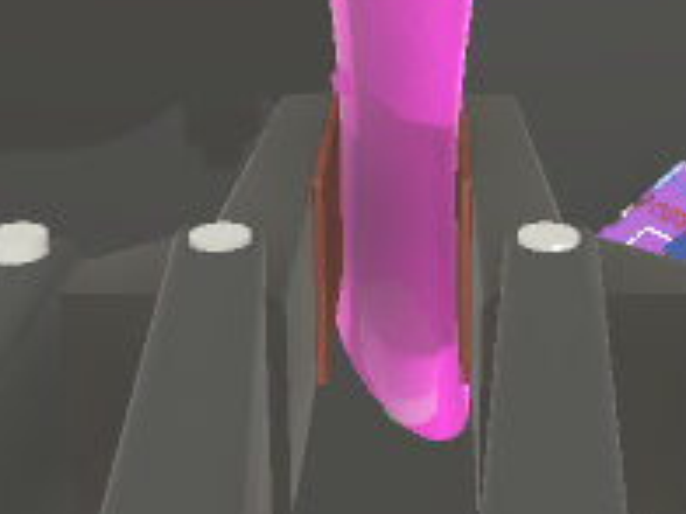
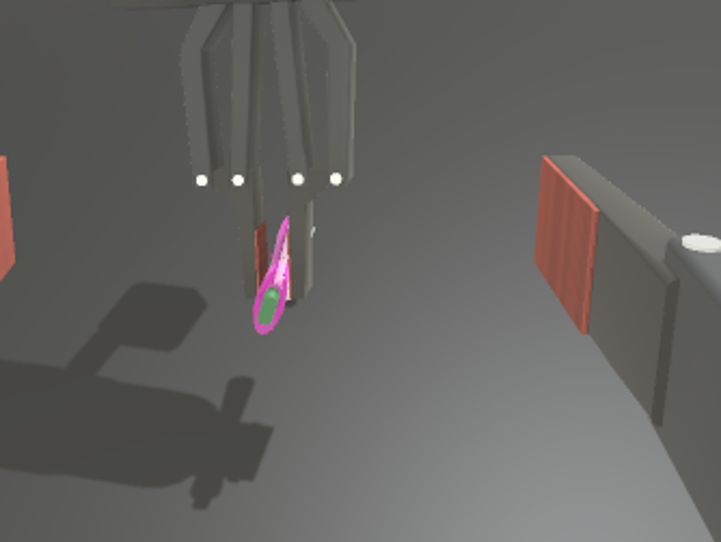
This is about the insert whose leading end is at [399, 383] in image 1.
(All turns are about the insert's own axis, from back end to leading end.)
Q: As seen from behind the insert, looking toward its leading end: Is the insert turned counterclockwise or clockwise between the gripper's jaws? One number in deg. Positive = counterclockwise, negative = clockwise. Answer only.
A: 19

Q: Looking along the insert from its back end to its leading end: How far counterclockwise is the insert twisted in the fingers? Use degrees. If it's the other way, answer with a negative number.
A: 19

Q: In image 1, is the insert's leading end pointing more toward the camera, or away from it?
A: Away

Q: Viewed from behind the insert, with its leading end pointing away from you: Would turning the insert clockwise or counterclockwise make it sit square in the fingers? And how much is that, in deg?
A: Clockwise, 19°

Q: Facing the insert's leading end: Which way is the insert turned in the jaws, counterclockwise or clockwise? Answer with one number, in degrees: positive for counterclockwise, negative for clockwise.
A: -19
